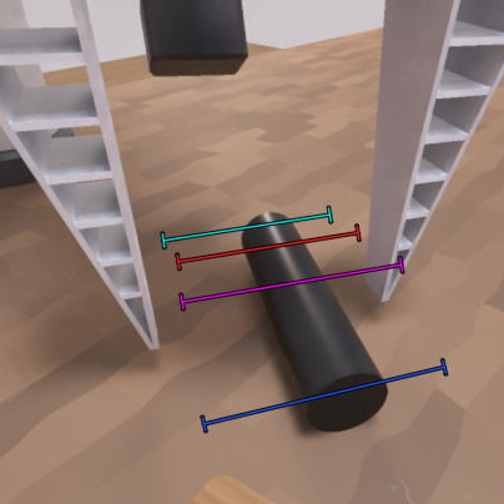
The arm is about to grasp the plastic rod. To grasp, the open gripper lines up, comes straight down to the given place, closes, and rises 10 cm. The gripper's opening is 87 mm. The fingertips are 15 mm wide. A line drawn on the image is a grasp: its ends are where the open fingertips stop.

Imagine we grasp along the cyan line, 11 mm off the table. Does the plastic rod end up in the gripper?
No
